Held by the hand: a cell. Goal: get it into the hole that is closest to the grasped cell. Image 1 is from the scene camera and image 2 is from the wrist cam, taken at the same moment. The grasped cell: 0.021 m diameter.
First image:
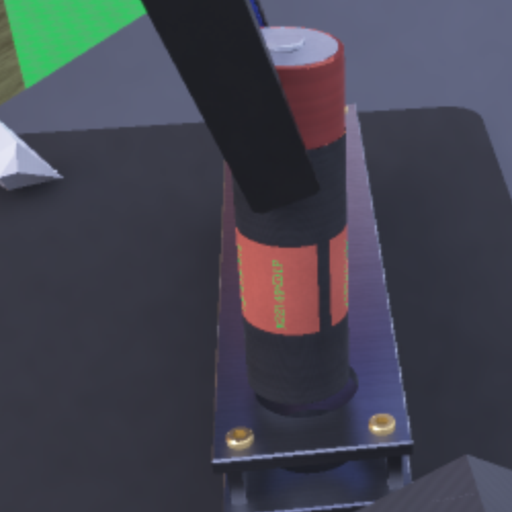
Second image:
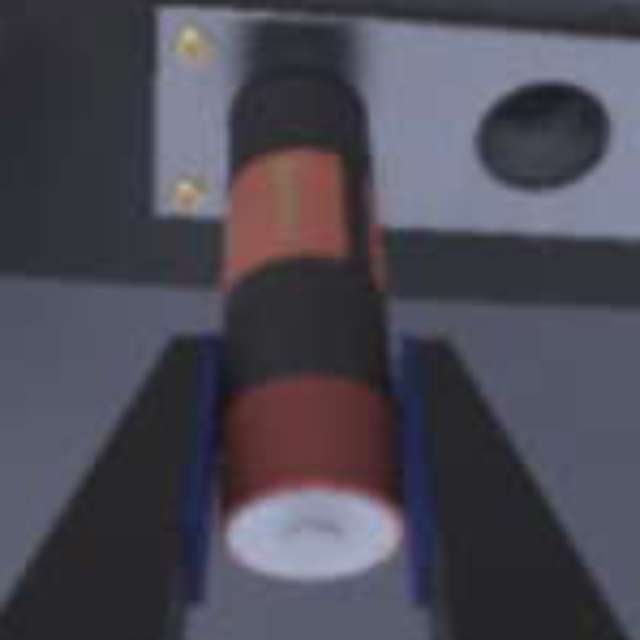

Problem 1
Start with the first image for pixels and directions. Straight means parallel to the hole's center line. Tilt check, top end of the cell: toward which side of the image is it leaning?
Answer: Right
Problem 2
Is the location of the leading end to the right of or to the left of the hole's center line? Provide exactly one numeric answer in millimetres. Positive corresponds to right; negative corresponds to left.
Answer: -1
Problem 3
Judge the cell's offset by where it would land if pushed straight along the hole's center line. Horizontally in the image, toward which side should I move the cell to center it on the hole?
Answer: The right.
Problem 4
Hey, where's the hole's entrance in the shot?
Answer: (306, 385)
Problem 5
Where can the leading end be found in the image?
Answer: (298, 376)
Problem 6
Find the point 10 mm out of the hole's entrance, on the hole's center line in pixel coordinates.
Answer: (302, 346)
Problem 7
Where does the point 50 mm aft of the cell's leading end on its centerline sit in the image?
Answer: (288, 152)
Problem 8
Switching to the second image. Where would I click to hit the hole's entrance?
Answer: (298, 124)
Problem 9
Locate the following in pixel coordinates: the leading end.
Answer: (298, 127)
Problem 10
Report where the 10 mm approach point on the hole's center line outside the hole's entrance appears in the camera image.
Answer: (298, 165)
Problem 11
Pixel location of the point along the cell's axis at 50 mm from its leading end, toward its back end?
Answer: (308, 396)
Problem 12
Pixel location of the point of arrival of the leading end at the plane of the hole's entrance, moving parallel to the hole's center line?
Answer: (298, 116)
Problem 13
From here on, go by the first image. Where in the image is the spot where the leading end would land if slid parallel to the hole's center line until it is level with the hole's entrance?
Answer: (299, 385)
